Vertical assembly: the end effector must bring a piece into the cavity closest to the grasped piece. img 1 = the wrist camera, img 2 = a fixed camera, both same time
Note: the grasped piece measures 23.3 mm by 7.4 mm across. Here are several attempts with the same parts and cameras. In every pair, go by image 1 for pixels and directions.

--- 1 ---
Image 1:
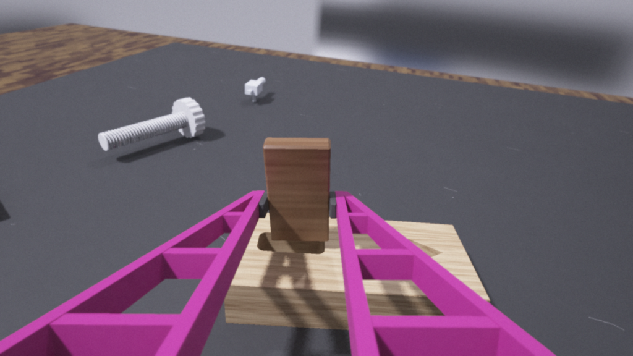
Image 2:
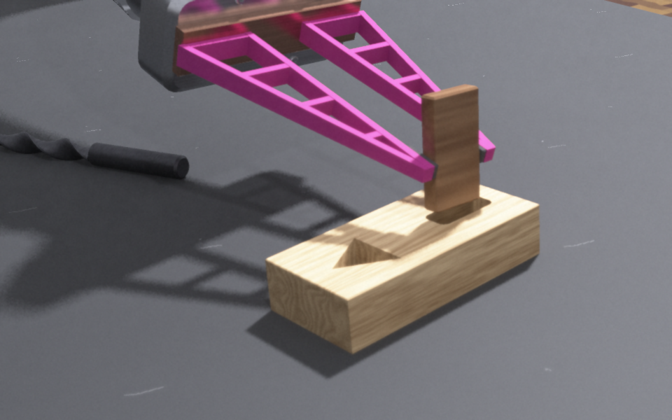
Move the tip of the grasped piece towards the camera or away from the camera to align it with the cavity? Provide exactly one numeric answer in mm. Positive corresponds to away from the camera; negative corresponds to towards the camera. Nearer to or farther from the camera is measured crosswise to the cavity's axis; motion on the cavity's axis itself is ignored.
-0.3
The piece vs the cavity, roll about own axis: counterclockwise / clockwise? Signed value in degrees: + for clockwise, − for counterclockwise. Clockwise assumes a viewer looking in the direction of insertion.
1
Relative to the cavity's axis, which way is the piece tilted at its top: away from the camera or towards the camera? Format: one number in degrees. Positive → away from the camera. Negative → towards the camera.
-3

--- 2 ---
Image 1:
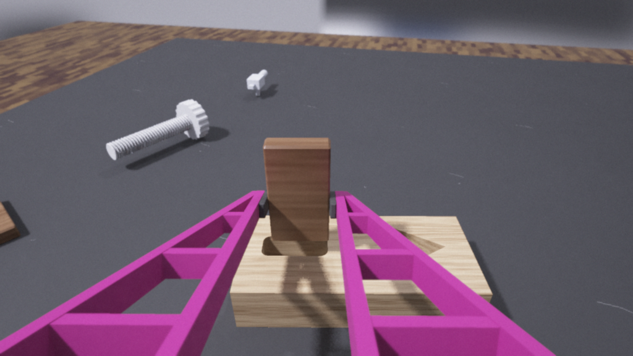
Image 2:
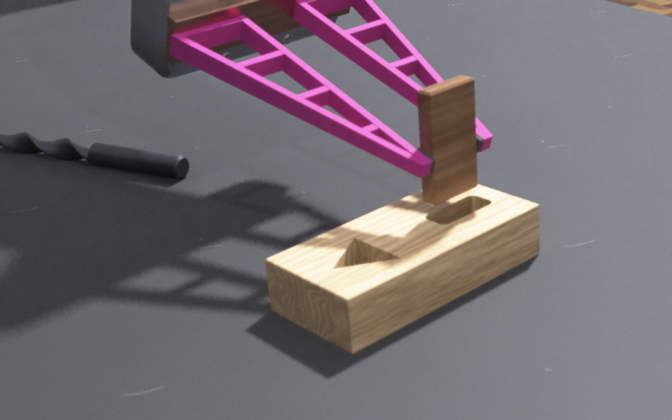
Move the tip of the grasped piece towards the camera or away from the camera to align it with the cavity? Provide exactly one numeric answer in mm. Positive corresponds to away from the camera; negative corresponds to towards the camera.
1.7
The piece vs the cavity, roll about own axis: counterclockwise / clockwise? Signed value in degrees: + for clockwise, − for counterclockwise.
0
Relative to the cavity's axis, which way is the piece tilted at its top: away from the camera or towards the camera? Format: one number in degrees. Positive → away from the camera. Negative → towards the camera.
0

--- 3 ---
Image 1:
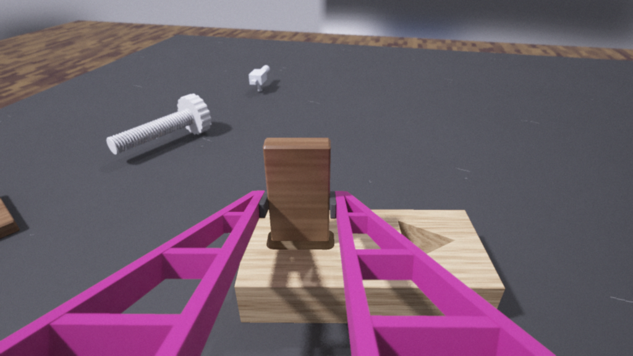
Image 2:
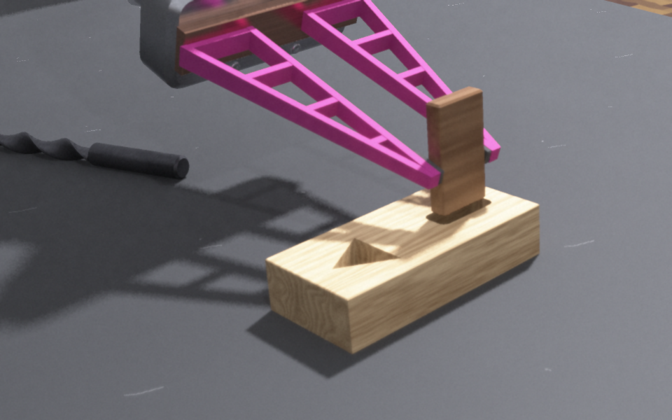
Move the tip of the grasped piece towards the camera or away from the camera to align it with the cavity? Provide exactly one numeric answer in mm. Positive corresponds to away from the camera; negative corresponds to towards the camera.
0.0
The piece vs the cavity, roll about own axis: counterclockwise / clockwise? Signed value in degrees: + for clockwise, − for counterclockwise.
0
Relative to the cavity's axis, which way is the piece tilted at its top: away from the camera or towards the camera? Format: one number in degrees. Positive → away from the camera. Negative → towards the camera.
0
